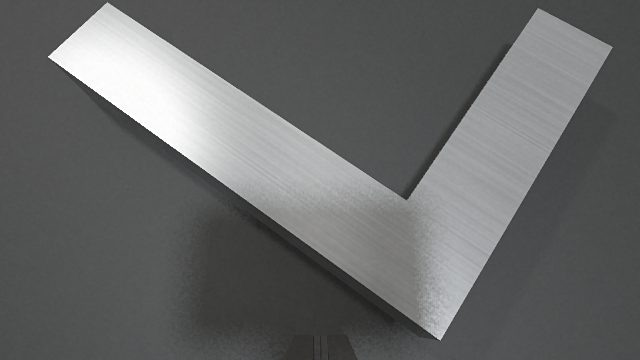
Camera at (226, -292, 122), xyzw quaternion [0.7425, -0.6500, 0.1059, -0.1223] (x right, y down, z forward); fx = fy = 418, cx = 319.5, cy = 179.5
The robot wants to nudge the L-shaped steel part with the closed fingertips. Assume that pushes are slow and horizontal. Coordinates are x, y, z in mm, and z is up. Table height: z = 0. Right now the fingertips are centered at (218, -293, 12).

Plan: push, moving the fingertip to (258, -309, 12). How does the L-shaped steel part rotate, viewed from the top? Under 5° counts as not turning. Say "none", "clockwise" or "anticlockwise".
anticlockwise

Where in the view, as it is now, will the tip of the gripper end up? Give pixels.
(399, 204)

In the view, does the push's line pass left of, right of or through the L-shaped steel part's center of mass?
Right of it
